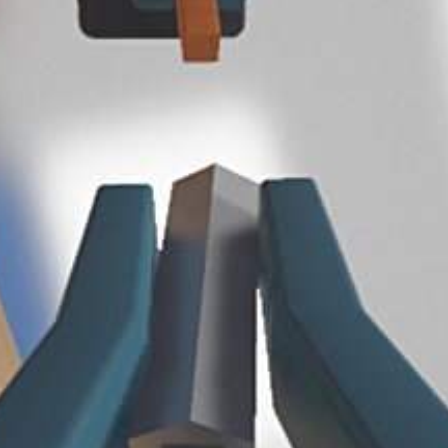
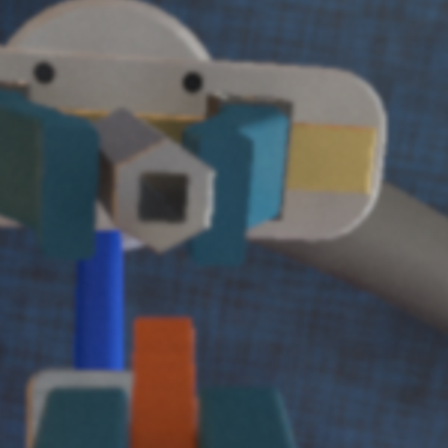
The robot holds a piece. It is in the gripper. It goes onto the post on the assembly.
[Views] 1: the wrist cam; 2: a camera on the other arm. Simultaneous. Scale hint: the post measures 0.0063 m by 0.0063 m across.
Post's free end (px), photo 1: (201, 48)
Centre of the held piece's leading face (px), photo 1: (216, 201)
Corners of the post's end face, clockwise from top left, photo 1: (183, 34), (221, 34), (218, 62), (182, 62)
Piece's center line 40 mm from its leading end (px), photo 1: (196, 427)
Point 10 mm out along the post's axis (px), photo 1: (206, 90)
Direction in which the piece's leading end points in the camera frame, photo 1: [0.04, -0.64, 0.77]
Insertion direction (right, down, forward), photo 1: [-0.11, -0.81, 0.57]
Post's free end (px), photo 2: (163, 342)
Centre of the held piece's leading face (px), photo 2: (163, 197)
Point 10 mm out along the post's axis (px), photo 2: (163, 298)
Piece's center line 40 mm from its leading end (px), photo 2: (123, 156)
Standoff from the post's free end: 29.8 mm
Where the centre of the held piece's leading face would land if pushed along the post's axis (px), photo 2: (163, 311)
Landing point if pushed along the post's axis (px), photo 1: (199, 66)

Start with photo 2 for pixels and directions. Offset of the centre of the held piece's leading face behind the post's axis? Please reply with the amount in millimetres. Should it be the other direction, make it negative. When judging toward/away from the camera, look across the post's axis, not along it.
-4.1

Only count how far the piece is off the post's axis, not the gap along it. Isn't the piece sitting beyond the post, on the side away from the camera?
No

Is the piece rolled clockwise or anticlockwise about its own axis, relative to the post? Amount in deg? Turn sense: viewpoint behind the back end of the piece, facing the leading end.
Anticlockwise, 5°

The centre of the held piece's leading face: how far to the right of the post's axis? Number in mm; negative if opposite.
0.0

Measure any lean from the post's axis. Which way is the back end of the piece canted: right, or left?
It's canted left.

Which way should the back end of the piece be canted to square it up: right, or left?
It should be canted right.

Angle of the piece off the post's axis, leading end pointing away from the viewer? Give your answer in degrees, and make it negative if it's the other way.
-14

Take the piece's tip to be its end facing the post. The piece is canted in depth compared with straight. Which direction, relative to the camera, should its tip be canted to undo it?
Away from the camera

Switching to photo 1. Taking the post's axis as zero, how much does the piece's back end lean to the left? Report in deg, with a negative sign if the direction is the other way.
+7
